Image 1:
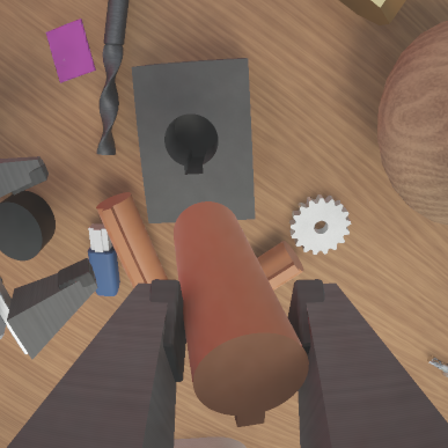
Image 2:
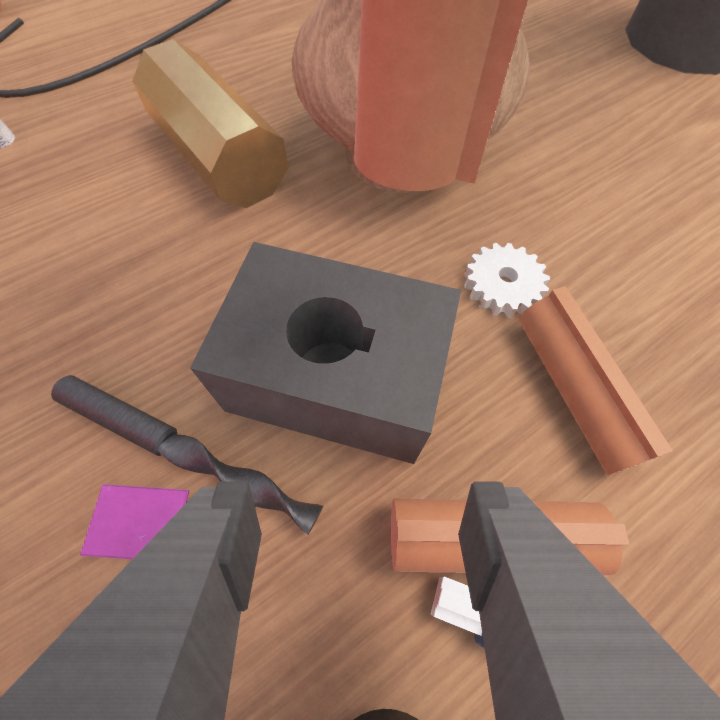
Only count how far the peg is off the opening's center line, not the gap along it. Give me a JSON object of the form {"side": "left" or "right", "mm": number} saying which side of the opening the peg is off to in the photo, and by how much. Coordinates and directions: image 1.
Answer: {"side": "right", "mm": 16}

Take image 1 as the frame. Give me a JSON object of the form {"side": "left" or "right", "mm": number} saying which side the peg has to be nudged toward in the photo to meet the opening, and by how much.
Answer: {"side": "left", "mm": 16}

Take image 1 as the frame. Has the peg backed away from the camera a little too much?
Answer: Yes

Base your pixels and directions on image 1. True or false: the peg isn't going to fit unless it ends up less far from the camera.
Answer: True

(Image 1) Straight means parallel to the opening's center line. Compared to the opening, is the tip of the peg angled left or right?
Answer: Left.

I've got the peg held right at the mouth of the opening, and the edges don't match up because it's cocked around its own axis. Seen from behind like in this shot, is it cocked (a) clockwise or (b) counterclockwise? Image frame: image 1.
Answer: a

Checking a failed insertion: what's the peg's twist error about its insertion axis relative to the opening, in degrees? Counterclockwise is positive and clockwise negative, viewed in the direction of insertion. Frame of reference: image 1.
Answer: -3°

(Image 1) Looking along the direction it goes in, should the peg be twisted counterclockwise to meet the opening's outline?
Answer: Yes.

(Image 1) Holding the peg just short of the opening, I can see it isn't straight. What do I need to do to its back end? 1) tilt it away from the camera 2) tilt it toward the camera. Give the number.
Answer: 1
